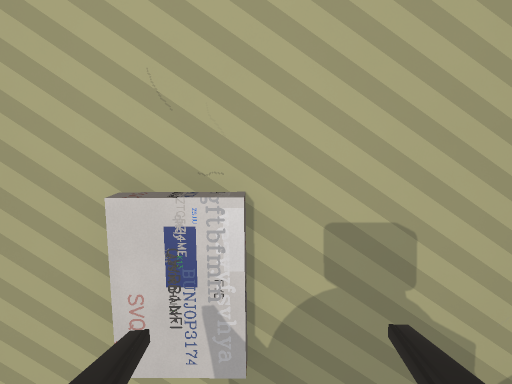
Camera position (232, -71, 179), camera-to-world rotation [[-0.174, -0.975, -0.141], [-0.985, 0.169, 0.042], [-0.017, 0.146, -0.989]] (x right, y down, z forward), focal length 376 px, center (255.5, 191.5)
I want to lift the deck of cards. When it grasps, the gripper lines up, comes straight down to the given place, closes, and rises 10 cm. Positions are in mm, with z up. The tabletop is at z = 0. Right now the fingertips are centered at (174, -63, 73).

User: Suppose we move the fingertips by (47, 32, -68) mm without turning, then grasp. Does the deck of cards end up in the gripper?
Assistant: No

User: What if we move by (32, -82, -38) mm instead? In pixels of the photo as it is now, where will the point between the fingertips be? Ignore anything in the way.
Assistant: (465, 172)

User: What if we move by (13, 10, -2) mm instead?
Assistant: (227, 294)

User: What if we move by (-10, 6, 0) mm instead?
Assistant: (253, 363)

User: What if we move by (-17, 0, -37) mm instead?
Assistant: (273, 324)

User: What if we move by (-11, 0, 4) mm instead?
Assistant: (274, 374)

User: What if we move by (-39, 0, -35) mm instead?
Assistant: (282, 376)

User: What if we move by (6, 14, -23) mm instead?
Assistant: (226, 290)
